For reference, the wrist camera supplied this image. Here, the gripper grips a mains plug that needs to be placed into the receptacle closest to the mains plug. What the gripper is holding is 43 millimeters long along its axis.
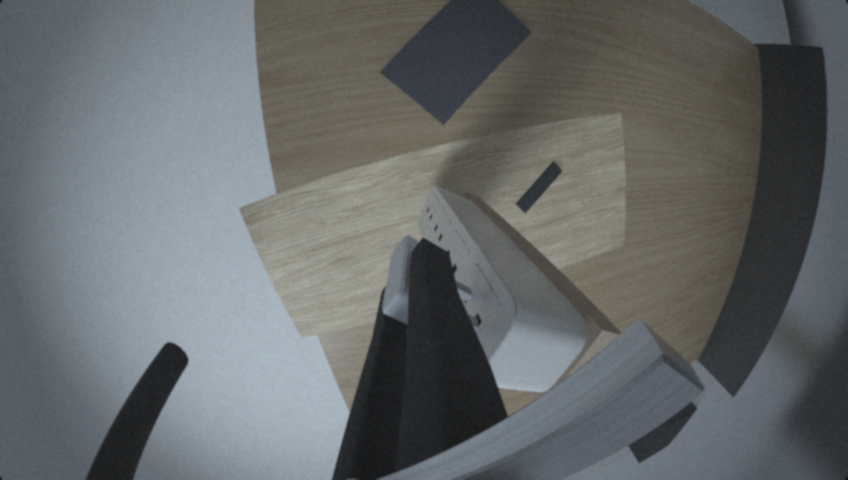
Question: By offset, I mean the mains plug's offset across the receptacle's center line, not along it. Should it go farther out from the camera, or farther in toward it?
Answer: Farther out from the camera, 6.4 mm.
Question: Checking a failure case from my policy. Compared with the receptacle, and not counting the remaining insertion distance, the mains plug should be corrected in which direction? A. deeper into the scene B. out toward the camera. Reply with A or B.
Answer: A
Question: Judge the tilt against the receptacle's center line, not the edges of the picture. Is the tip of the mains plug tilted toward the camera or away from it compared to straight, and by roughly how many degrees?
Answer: Away from the camera, 3°
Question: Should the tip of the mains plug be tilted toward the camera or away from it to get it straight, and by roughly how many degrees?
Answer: Toward the camera, 3°
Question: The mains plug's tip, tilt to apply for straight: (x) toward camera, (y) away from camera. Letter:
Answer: x
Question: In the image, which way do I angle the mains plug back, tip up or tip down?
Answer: Tip up
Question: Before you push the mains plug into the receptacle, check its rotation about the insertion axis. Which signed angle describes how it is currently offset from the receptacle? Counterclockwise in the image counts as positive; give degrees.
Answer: -9°
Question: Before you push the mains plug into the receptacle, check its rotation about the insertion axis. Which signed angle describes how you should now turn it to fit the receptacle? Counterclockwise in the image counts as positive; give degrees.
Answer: +9°
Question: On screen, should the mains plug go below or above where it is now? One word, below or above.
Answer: above
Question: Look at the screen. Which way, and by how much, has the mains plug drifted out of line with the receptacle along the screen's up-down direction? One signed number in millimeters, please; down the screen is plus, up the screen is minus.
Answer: +0.8 mm
